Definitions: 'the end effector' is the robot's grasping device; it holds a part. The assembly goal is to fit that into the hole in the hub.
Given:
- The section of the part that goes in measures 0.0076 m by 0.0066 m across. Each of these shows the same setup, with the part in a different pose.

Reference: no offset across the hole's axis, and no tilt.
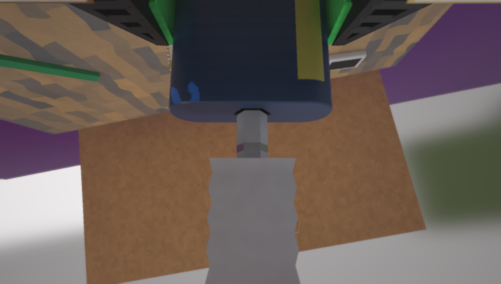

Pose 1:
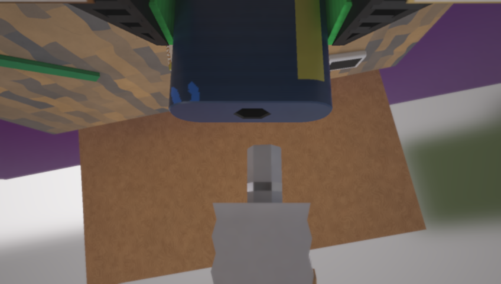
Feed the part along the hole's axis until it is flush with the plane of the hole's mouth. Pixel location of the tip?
(263, 106)

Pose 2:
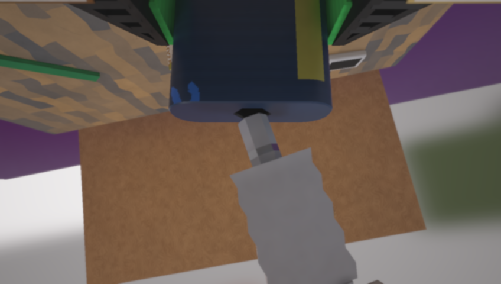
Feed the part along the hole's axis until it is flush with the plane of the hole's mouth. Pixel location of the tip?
(252, 113)

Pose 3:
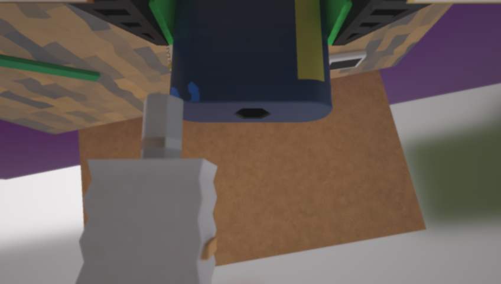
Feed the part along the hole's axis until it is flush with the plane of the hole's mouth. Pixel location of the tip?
(164, 86)

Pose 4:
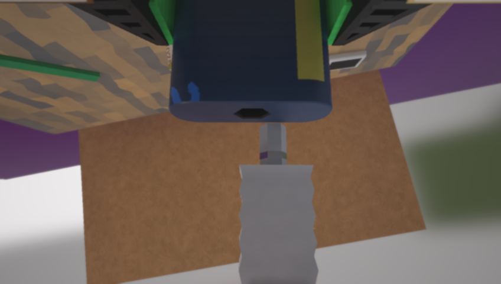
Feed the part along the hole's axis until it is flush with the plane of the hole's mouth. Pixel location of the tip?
(272, 125)

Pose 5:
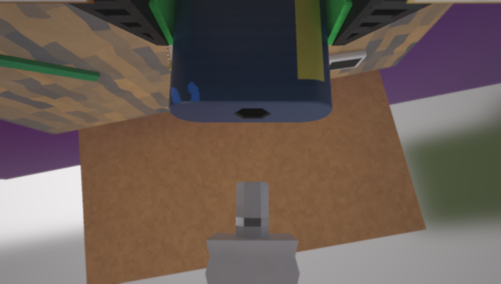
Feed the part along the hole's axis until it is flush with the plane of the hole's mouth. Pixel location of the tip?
(252, 113)

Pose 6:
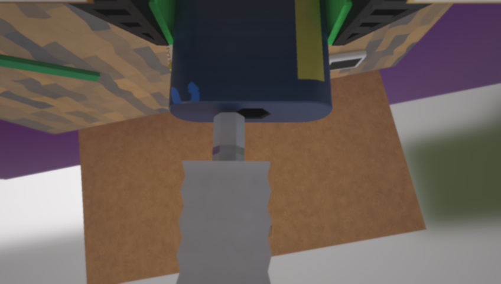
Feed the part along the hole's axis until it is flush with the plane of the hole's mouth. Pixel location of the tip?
(229, 112)

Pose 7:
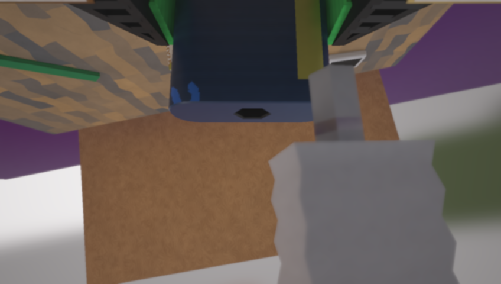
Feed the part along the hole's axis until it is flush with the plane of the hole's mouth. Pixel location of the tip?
(330, 60)
